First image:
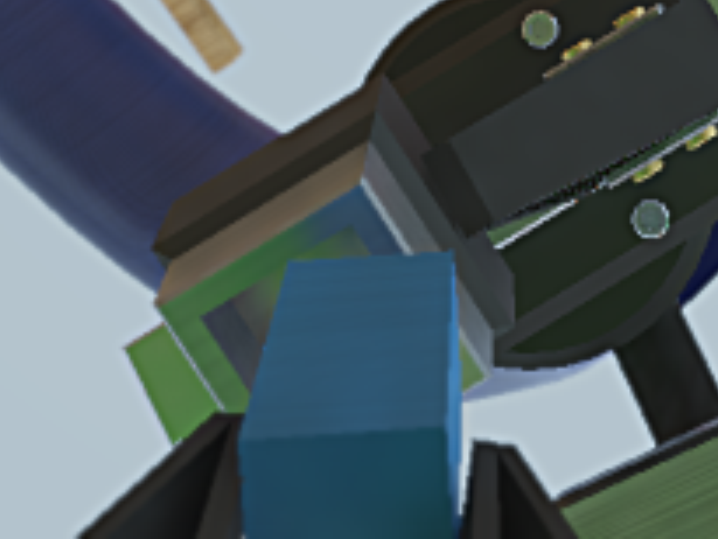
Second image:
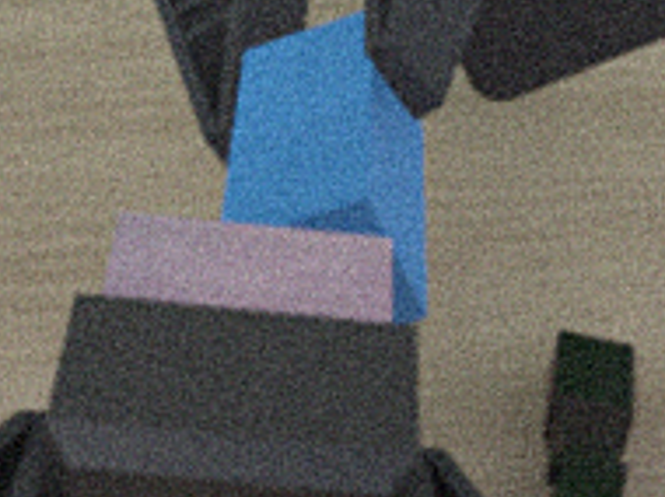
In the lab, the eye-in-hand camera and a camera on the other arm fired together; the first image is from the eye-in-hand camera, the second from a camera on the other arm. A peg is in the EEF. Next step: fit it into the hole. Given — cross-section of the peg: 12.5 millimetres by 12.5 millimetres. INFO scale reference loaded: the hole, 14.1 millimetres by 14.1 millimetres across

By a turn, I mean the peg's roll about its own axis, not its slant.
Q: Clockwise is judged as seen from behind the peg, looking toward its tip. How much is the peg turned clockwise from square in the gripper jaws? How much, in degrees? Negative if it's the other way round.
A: -11
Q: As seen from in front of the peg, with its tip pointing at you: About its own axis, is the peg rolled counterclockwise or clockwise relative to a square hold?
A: Clockwise
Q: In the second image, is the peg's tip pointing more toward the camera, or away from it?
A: Toward
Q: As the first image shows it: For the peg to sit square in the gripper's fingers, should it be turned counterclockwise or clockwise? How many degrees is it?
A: Clockwise, 11°
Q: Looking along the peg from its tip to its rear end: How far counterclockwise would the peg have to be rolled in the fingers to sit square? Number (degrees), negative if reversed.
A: 11
